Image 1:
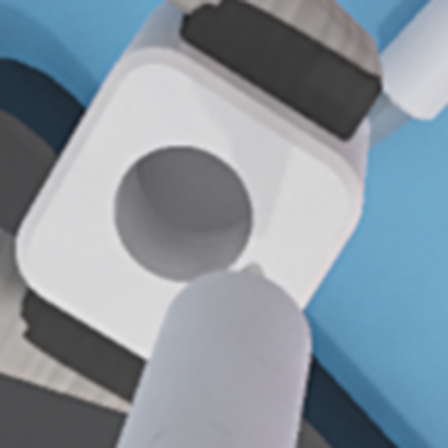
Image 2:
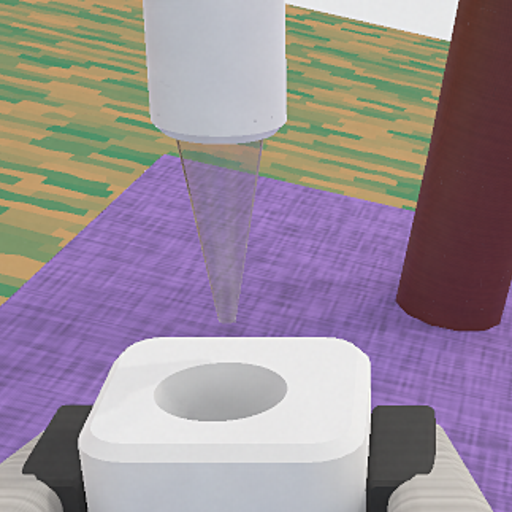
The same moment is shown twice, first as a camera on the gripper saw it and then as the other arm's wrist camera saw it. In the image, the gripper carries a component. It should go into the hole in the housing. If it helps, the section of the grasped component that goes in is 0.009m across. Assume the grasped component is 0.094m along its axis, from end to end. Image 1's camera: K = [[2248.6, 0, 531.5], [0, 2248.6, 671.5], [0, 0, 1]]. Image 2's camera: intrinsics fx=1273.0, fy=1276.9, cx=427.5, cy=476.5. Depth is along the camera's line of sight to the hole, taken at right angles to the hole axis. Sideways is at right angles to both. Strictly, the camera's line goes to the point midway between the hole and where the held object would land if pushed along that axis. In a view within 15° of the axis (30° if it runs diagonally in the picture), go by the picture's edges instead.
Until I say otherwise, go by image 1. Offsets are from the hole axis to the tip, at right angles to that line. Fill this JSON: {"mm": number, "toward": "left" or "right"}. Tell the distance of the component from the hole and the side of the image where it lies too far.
{"mm": 8.2, "toward": "right"}

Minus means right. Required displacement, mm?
8.2 mm

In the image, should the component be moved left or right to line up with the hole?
Left

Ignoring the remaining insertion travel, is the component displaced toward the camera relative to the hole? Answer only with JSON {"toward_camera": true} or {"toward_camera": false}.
{"toward_camera": false}

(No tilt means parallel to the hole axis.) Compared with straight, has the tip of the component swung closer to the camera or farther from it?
closer

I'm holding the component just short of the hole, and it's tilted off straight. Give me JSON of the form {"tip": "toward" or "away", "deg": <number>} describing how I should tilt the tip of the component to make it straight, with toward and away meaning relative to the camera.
{"tip": "away", "deg": 2}

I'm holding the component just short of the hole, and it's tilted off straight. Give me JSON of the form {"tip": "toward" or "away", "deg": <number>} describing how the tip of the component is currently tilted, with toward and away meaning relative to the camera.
{"tip": "toward", "deg": 2}
